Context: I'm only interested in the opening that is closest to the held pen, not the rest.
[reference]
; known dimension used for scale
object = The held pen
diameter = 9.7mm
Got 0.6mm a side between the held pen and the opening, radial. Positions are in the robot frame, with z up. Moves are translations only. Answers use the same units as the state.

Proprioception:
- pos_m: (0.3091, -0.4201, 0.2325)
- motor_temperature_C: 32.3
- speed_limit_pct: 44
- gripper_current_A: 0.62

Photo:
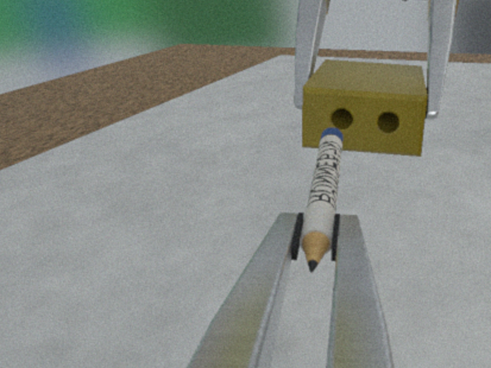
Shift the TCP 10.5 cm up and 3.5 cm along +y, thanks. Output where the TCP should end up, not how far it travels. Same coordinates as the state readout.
(0.3091, -0.3851, 0.3375)
